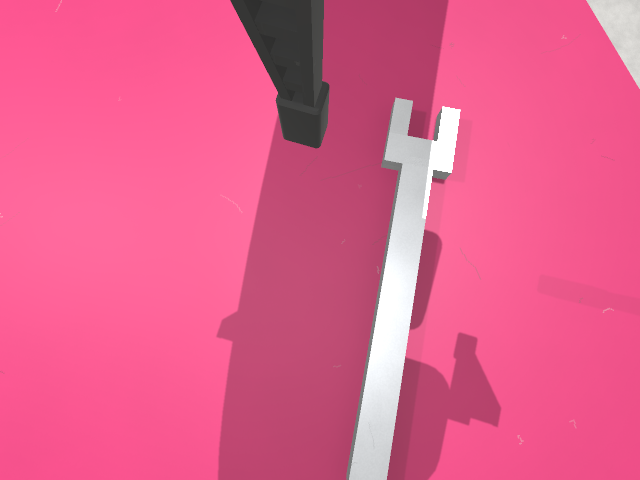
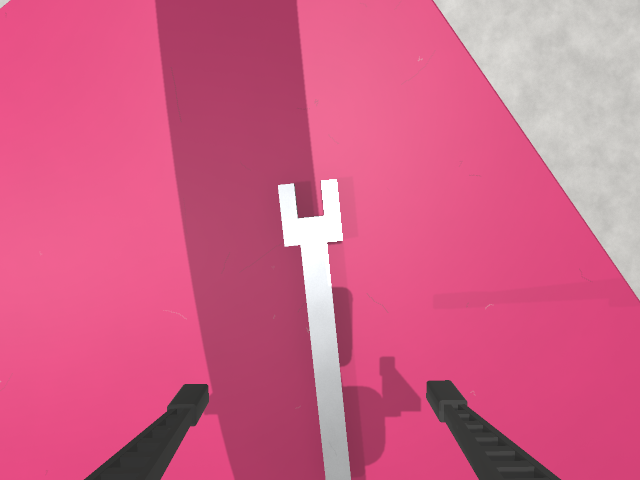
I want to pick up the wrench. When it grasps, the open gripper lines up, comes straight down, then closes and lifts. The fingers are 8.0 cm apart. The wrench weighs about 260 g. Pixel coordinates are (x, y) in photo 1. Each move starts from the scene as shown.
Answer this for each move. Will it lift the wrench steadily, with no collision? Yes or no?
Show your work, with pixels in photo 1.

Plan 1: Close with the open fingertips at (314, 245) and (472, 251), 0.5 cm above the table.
Way in: clear.
The fingers overlap it by 0.4 cm from their tips.
Width at the pads: 1.6 cm
Once gripped, the pads press on it about 5° from head-on.
Weight: about 260 g
Center of mass: (400, 262), 0.7 cm horizontally from the middle of where it's gripped
The pads can hold that.
Answer: Yes

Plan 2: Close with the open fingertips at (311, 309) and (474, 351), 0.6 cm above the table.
Way in: clear.
The fingers overlap it by 0.4 cm from their tips.
Width at the pads: 1.5 cm
Once gripped, the pads press on it head-on.
Weight: about 260 g
Center of mass: (400, 262), 3.4 cm horizontally from the middle of where it's gripped
The pads can hold that.
Answer: Yes

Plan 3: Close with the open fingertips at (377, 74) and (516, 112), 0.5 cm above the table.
Way in: clear.
Between the pads: nothing. They close 0.9 cm to the side of it.
Answer: No

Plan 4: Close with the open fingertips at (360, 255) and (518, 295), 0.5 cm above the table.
Way in: clear.
The fingers overlap it by 0.4 cm from their tips.
Width at the pads: 1.5 cm
Once gripped, the pads press on it head-on.
Weight: about 260 g
Center of mass: (400, 262), 0.2 cm horizontally from the middle of where it's gripped
The pads can hold that.
Answer: Yes

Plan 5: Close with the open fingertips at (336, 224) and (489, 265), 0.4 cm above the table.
Way in: clear.
The fingers overlap it by 0.5 cm from their tips.
Width at the pads: 1.6 cm
Once gripped, the pads press on it head-on.
Weight: about 260 g
Center of mass: (400, 262), 1.0 cm horizontally from the middle of where it's gripped
The pads can hold that.
Answer: Yes

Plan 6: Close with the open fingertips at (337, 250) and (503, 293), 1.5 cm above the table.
Way in: clear.
Between the pads: nothing. They close 0.6 cm short of it.
Answer: No
